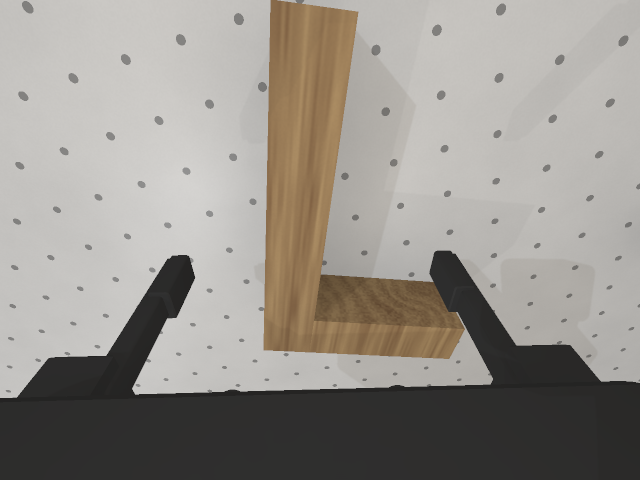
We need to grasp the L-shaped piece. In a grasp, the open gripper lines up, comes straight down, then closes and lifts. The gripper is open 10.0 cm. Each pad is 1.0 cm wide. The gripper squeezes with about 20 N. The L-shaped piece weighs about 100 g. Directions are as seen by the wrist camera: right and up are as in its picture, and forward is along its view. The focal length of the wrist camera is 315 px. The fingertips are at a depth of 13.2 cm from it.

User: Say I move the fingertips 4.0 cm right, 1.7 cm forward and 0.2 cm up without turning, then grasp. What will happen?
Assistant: A finger hits the L-shaped piece on the way in.
